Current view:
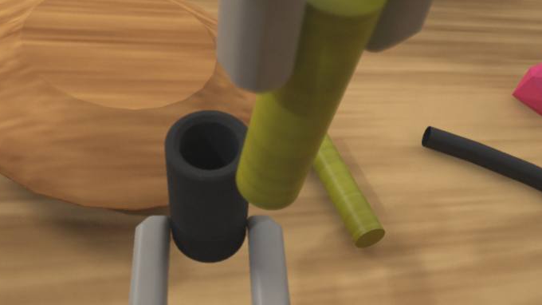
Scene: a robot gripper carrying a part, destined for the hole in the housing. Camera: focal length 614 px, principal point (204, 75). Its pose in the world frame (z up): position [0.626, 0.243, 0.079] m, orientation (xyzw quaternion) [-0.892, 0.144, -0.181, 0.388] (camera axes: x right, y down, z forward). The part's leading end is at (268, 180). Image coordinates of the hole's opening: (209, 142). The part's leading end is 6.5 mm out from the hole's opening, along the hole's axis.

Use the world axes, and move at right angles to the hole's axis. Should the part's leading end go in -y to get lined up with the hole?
no

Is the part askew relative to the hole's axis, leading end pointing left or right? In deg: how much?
left, 5.8°

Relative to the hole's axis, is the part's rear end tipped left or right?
right

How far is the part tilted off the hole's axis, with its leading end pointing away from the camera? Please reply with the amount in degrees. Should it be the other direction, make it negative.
5.6

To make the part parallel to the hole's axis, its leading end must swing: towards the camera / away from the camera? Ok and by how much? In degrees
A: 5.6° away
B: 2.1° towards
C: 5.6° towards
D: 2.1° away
C

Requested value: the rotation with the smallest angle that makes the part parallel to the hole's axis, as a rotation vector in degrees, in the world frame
[-7, -2, -2]

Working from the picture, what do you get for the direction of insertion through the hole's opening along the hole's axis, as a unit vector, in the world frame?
[0.23, 0.00, -0.97]

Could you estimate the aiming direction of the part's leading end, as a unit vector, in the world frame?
[0.19, 0.13, -0.97]

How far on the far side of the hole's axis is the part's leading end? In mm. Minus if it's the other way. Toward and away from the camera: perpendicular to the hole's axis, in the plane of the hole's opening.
-10.1

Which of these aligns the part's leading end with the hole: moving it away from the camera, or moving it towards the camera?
away

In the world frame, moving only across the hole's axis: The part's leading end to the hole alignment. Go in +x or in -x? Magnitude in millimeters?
-x, 2.1 mm
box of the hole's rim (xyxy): [178, 118, 239, 167]
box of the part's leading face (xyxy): [236, 152, 300, 210]
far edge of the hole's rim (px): (211, 118)
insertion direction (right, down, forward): [0.00, 0.70, 0.72]
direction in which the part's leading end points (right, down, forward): [-0.09, 0.61, 0.78]
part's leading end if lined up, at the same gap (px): (209, 111)
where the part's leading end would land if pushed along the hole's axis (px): (265, 209)
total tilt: 8.1°
